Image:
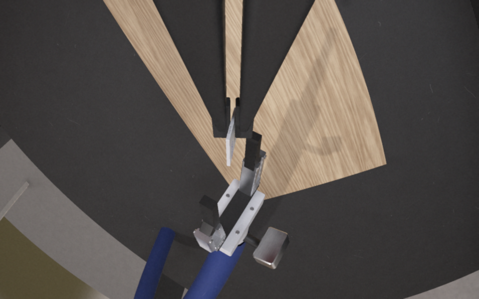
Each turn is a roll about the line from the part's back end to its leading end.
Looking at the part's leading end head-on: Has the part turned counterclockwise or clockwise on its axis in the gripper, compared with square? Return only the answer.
Counterclockwise
